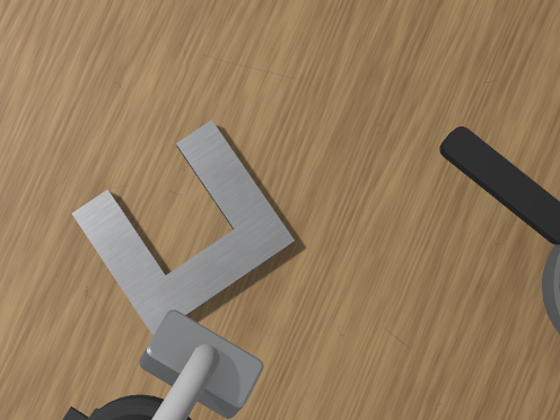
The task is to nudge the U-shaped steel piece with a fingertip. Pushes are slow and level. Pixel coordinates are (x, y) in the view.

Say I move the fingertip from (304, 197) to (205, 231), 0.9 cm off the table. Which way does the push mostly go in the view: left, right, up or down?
left

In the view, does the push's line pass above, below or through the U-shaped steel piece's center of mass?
Through it

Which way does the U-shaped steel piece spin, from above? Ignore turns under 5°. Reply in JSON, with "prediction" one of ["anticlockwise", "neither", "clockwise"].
{"prediction": "neither"}
